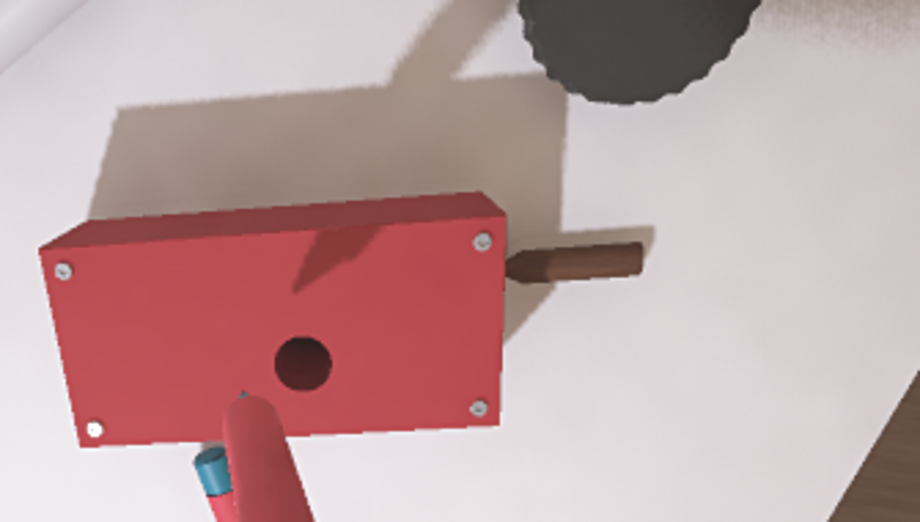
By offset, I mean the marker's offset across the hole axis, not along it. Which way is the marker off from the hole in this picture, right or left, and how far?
Left, 12 mm

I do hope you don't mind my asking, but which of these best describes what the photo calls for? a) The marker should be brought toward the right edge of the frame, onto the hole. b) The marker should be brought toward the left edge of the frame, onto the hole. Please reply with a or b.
a

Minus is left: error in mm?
-12 mm

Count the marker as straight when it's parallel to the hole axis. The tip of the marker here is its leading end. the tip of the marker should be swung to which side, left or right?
right

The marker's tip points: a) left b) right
a

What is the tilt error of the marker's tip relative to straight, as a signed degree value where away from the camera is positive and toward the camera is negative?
+4°

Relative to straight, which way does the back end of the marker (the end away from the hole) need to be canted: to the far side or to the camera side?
Far side

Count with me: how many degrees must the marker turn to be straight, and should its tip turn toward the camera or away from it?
4 degrees, toward the camera.
